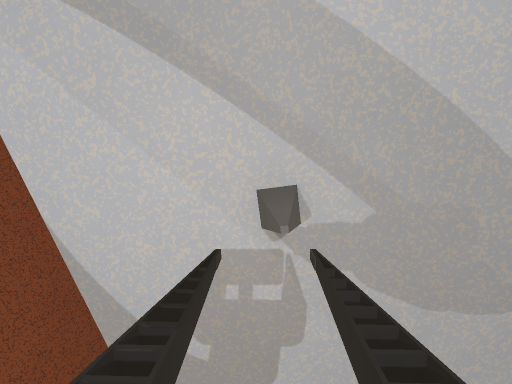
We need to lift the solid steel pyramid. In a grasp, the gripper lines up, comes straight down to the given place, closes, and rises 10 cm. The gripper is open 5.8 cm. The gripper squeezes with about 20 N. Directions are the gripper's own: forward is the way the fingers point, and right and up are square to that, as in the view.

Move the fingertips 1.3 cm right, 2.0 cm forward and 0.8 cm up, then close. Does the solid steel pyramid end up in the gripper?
No
